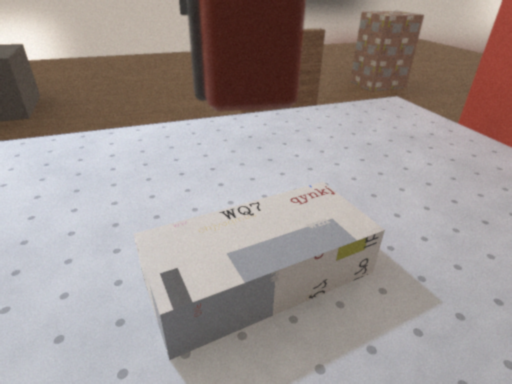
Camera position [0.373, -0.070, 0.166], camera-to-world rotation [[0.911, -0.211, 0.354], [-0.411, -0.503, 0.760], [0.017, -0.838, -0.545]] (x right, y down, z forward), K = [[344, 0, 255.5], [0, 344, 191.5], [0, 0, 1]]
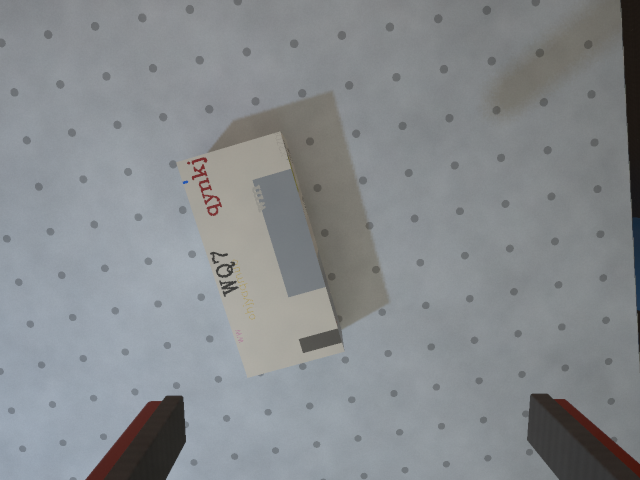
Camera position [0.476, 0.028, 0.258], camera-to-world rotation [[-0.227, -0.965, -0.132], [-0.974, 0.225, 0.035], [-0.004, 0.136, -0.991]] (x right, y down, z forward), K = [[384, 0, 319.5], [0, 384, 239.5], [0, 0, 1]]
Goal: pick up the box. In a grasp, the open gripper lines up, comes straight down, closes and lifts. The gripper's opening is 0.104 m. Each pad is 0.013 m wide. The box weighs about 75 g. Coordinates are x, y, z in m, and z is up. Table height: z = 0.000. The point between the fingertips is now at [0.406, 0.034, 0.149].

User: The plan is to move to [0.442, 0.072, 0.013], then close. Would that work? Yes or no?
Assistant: Yes

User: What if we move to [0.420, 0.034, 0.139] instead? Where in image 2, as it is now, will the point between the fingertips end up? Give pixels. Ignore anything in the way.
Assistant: [343, 359]

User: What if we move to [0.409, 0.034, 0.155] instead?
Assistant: [355, 417]
